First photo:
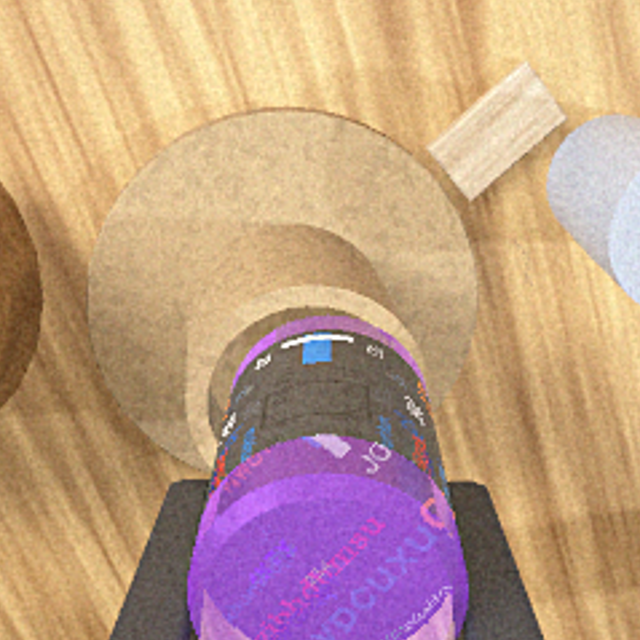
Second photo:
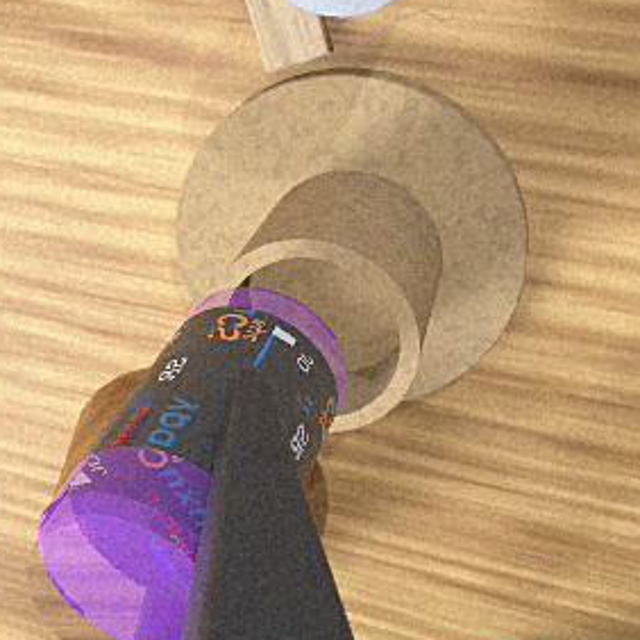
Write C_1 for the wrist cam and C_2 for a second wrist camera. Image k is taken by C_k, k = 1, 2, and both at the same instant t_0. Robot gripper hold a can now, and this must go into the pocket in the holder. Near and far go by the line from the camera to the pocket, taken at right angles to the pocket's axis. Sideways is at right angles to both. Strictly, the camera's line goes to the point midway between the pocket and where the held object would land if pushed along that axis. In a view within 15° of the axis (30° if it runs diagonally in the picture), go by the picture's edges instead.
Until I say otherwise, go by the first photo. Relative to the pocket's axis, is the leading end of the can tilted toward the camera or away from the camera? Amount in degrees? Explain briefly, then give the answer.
Leading end at (328, 404)
50 mm back along its center line: (327, 570)
If it were straight, that would be at (378, 575)
The difference has a component of 16.0 px toward the camera
At about 6.87 px/mm, that's 16.0 / 6.87 = 2.3 mm
Its tail end leans asin(2.3 / 50) = 3° that way, so its leading end points away from the camera
Answer: away, 3°
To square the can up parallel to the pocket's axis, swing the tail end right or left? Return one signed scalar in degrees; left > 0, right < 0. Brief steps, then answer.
Leading end at (328, 404)
50 mm back along its center line: (327, 570)
If it were straight, that would be at (378, 575)
The difference has a component of 47.4 px left
At about 8.27 px/mm, that's 47.4 / 8.27 = 5.7 mm
Its tail end leans asin(5.7 / 50) = 7° that way, so its leading end points right
Answer: -7
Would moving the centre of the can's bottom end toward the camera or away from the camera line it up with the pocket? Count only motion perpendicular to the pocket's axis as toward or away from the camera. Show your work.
The first photo: leading end at (328, 404), pocket at (308, 401)
The second photo: leading end at (266, 356), pocket at (308, 341)
Let g be the gap along the axis, d the offset away from the first photo's camera, and s the offset to the right in the first photo
s ≈ 3.3 mm
In the first photo it looks 1.3 mm out along the axis: 0.42 g + 0.91 d - 0.02 s = 1.3
In the second photo it looks 5.9 mm out along the axis: 0.52 g - 0.17 d - 0.84 s = 5.9
Solving: g = 14.9 mm, d = -5.4 mm
Answer: away
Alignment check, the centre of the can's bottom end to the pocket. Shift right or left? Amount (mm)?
left, 3.3 mm
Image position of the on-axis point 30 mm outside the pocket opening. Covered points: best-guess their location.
(328, 481)
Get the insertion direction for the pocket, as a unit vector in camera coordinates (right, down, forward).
[-0.11, -0.42, 0.90]
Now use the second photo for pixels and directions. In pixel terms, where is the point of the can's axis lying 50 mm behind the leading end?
(154, 548)
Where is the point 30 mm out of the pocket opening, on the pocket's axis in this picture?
(269, 422)
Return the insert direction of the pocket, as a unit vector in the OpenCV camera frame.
[0.33, -0.51, 0.79]
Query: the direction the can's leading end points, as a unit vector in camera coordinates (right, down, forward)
[0.38, -0.59, 0.71]
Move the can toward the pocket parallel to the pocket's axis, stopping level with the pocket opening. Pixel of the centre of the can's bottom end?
(285, 320)
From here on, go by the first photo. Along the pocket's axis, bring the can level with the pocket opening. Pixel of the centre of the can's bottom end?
(319, 370)
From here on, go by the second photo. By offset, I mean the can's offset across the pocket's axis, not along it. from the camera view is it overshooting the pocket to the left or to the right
to the left
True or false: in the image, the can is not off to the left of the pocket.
False
